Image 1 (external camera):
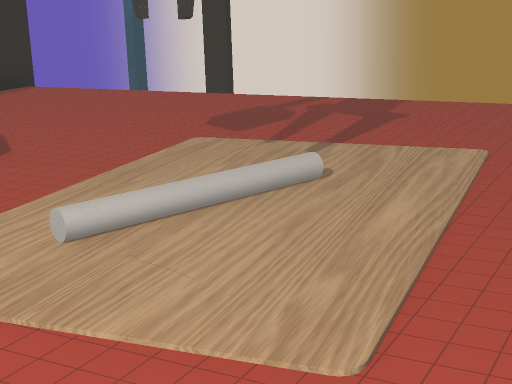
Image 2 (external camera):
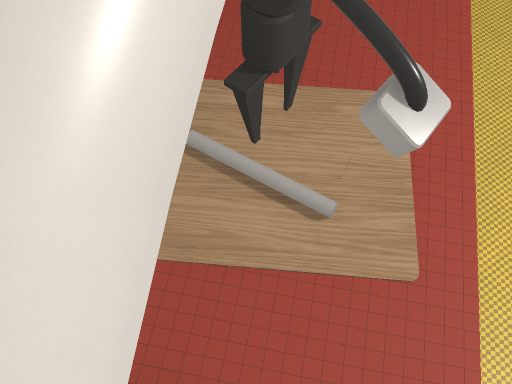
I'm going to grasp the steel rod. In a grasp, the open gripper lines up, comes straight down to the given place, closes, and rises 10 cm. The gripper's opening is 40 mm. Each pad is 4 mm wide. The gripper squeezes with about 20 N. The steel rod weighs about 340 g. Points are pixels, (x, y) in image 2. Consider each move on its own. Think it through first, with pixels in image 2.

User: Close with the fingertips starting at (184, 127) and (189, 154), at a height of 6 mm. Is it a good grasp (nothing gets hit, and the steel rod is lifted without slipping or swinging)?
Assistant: Way in: clear.
The fingers overlap it by 11 mm from their tips.
They meet a corner or a slope.
That's too steep for friction to hold.
Answer: No.

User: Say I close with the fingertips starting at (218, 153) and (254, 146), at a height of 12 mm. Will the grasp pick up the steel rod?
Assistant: Way in: a finger hits the steel rod at (217, 149).
Answer: No.

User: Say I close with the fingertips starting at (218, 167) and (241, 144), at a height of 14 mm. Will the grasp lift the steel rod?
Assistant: Way in: clear.
The fingers overlap it by 3 mm from their tips.
They meet a corner or a slope.
That's too steep for friction to hold.
Answer: No
